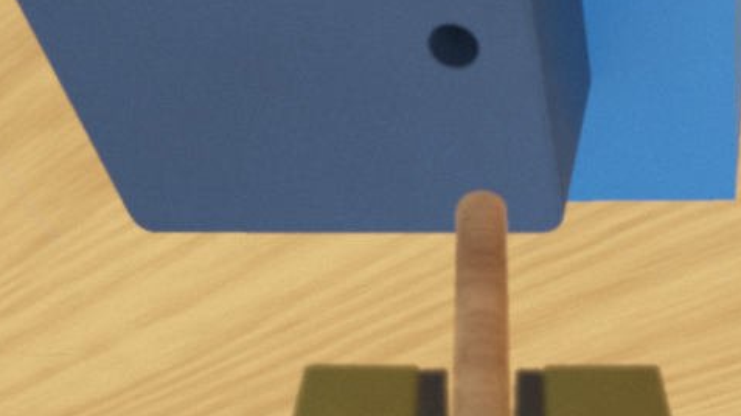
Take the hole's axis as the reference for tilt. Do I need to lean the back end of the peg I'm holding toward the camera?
No.

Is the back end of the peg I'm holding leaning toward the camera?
Yes.

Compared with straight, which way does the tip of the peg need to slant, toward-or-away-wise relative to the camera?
Toward the camera

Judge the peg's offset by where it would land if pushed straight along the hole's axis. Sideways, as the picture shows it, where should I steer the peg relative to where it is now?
Further left

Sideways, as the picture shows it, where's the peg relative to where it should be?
Too far right

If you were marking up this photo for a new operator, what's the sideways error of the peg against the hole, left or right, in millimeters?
Right, 7 mm

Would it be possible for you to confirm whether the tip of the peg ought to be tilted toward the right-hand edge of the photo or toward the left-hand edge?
It ought to be tilted toward the right-hand edge.
